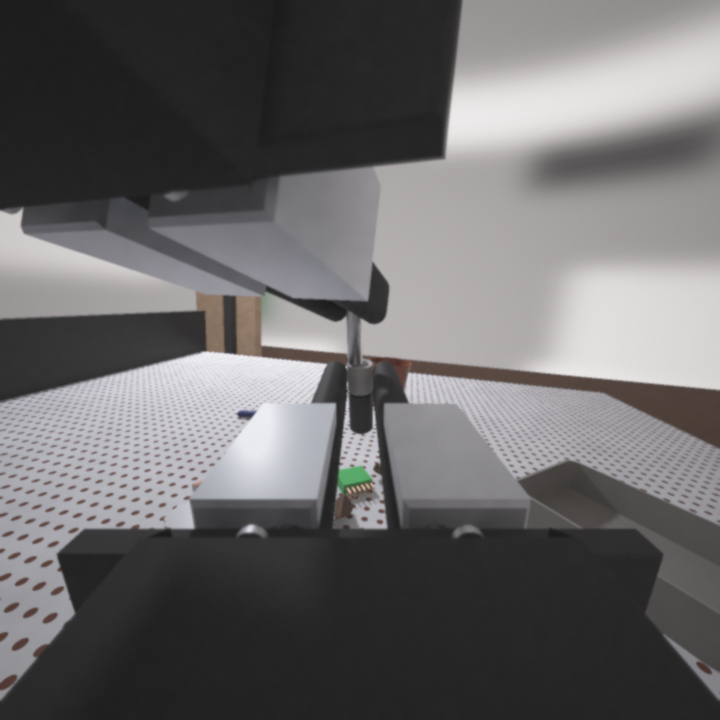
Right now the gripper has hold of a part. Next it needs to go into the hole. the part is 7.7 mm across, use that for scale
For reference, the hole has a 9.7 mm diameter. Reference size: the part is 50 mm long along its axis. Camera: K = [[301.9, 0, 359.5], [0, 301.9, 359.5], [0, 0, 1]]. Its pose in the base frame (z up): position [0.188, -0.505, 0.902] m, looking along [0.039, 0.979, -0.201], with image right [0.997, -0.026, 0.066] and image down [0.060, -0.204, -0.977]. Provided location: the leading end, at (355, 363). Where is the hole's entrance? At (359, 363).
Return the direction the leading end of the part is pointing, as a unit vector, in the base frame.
[0.09, 0.17, -0.98]
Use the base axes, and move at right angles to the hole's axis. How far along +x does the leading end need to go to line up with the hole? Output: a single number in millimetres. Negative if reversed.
2.3
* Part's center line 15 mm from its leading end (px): (354, 336)
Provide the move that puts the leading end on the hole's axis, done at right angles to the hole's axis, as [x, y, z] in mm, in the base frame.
[2.3, 1.6, 0.5]
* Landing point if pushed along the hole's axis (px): (355, 364)
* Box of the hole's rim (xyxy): [350, 360, 368, 367]
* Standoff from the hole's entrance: 0.7 mm
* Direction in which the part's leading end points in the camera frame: [0.02, 0.93, 0.37]
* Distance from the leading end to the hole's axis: 2.8 mm
